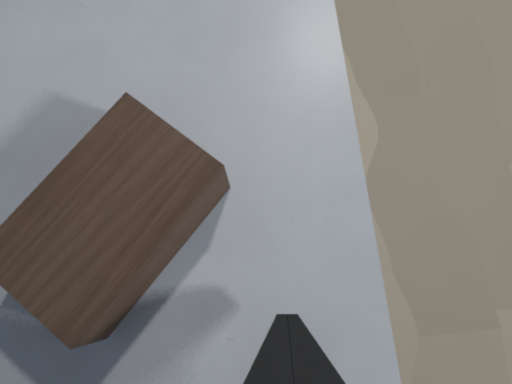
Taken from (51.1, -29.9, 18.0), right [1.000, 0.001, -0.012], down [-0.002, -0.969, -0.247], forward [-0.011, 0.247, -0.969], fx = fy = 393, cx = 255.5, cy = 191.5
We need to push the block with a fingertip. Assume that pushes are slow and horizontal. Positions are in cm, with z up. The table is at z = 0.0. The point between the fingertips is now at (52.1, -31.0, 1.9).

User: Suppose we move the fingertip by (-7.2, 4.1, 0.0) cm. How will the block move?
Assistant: It slides along with almost no turn.

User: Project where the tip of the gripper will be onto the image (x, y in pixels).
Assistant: (111, 216)

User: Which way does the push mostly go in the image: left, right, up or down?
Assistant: left
